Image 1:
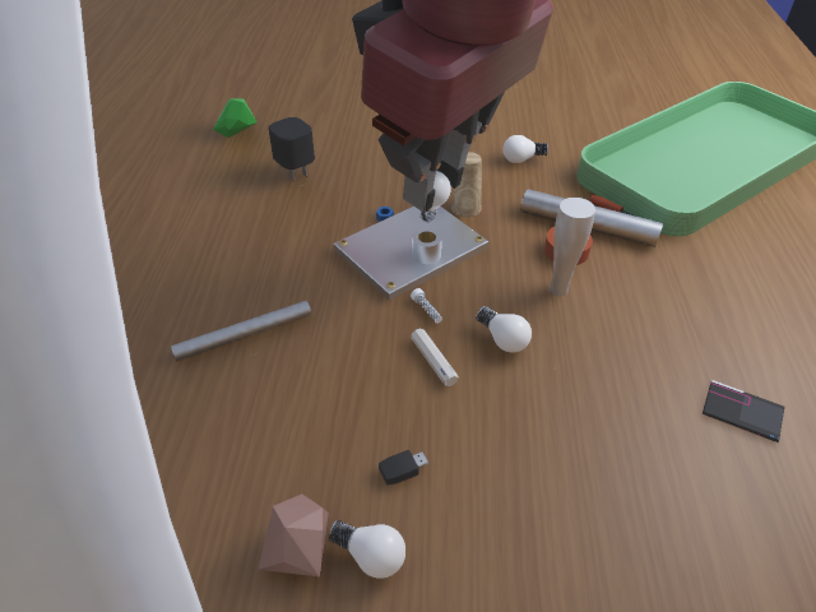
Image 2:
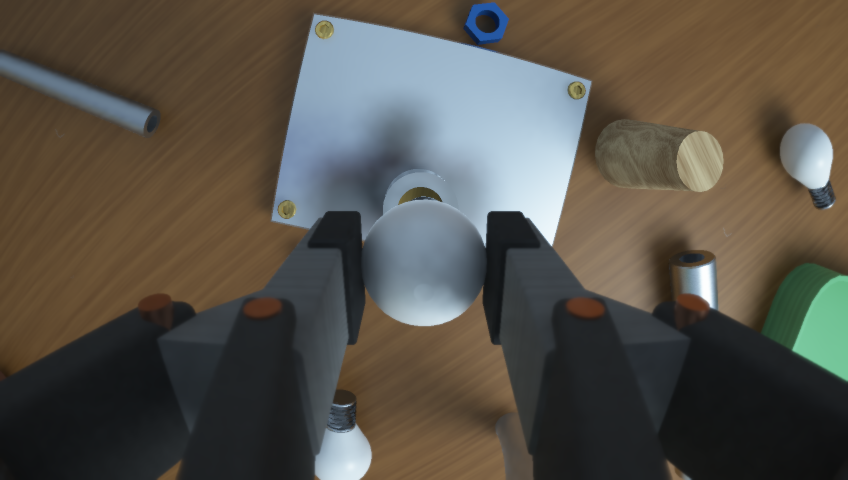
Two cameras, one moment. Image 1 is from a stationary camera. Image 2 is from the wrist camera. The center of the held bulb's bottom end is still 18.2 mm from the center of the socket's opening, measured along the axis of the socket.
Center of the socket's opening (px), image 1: (427, 237)
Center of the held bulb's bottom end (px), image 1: (427, 216)
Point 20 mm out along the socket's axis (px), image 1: (427, 215)
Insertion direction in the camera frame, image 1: [-0.01, 0.71, 0.70]
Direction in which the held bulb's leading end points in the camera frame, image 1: [-0.11, 0.60, 0.79]
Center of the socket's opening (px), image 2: (420, 210)
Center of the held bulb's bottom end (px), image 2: (423, 218)
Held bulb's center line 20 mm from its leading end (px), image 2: (423, 249)
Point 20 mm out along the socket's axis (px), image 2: (424, 221)
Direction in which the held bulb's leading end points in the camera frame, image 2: [0.00, -0.38, 0.93]
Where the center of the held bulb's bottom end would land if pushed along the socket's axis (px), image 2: (420, 207)
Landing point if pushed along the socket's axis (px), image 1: (426, 236)
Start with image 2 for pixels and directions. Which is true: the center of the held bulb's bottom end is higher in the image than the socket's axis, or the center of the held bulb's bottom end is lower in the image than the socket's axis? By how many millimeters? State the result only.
0.7 mm higher
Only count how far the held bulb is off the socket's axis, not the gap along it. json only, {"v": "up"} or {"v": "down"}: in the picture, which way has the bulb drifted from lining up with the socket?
{"v": "up"}
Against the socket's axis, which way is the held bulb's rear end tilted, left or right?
Left
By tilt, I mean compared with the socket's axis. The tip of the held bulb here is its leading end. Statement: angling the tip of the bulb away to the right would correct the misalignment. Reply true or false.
false
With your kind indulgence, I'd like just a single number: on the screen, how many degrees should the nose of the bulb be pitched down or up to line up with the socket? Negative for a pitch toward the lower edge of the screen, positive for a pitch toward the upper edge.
-10°
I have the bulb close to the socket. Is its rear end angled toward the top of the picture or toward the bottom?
Bottom
